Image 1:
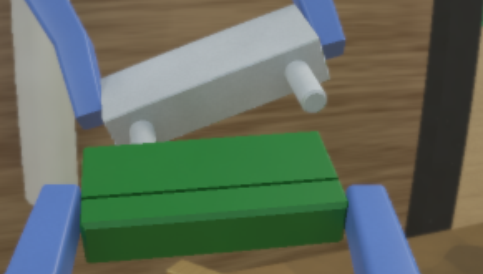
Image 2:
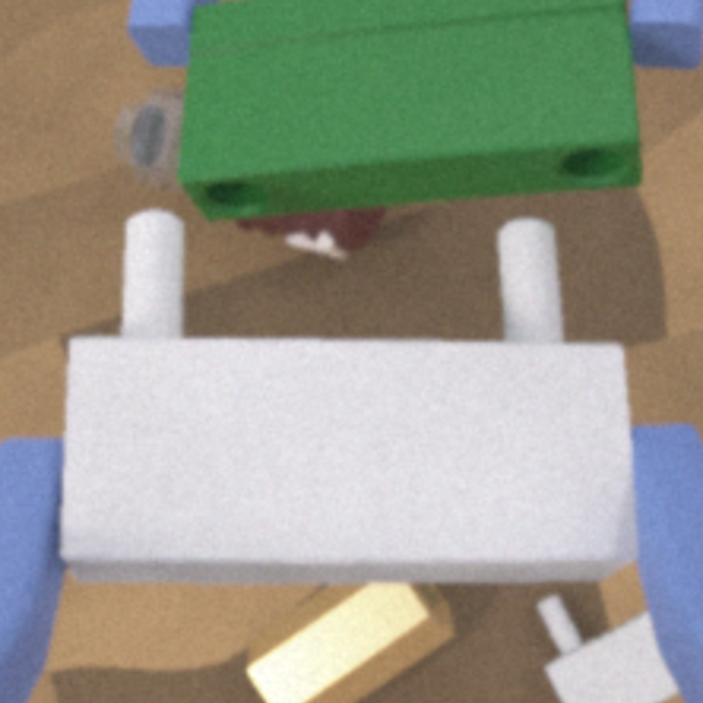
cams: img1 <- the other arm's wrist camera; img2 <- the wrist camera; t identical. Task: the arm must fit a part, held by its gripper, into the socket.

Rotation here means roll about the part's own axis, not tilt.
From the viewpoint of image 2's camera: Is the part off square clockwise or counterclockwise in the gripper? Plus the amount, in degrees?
Clockwise, 6 deg

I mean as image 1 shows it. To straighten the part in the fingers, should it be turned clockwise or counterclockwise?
Clockwise
